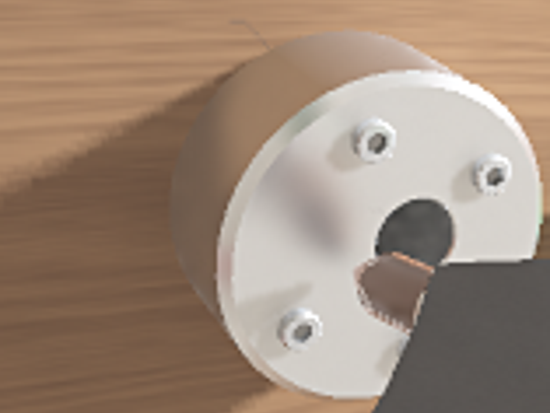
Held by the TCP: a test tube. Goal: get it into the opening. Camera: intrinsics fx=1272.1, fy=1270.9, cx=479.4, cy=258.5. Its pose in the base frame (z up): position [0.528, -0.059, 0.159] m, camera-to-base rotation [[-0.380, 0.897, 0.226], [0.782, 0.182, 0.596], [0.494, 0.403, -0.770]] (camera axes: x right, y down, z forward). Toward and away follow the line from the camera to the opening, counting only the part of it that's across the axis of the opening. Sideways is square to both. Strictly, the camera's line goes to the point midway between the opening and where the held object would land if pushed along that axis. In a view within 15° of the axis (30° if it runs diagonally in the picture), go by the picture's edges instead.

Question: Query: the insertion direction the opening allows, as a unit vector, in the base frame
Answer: [0.00, 0.00, -1.00]
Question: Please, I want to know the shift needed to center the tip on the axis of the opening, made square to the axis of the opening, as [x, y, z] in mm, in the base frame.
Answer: [-5.0, 8.6, 0.0]
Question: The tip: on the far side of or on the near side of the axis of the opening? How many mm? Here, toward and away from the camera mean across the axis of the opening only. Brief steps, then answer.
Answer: Tip at x=360, y=272, opening at x=416, y=241
Gap along the axis ≈ 3.2 mm
Pushed straight in, it lands at x=349, y=262
Its miss has a component of 34.4 px to the near side
Scale that way ≈ 6.03 px/mm
Offset = 34.4 / 6.03 = 5.7 mm
Answer: 5.7 mm to the near side
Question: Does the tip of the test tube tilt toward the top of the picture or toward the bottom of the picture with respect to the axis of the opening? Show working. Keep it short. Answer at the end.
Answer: Tip at x=360, y=272
10 mm back along its center line: x=397, y=290
If it were straight, that would be at x=393, y=305
The difference has a component of 13.7 px toward the top of the picture
At about 8.05 px/mm, that's 13.7 / 8.05 = 1.7 mm
Its rear end leans asin(1.7 / 10) = 10° that way, so its tip points toward the bottom of the picture
Answer: Down
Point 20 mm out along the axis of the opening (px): x=490, y=304
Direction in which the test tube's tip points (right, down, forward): [-0.55, -0.22, 0.81]
